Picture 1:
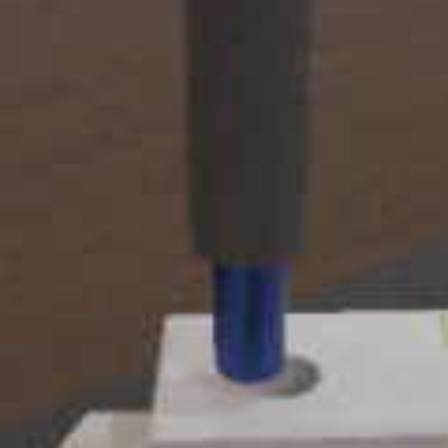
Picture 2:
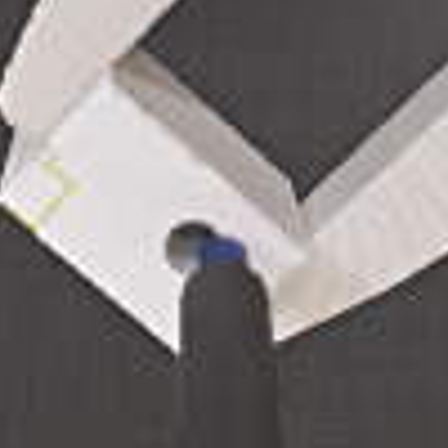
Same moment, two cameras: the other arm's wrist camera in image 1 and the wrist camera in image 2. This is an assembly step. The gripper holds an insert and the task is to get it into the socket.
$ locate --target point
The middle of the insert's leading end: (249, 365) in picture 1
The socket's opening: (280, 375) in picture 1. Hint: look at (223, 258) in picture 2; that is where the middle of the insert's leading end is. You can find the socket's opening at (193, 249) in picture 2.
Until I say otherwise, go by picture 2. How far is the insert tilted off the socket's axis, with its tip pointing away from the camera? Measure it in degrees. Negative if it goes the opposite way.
-0.3

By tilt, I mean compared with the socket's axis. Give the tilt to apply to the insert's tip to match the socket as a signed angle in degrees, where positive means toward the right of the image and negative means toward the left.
-1.7°

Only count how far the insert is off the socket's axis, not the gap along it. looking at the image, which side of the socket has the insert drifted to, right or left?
right

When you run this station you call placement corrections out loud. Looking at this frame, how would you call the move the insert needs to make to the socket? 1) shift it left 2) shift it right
1

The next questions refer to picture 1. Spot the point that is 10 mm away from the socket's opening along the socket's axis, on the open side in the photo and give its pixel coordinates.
(279, 286)

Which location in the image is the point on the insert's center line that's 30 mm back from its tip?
(246, 63)

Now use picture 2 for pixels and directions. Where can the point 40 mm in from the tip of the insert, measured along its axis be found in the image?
(228, 407)

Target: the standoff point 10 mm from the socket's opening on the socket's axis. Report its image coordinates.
(195, 279)

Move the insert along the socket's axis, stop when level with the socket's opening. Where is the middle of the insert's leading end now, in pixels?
(222, 251)

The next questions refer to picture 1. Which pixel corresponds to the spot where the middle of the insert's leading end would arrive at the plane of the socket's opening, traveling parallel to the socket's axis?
(250, 388)
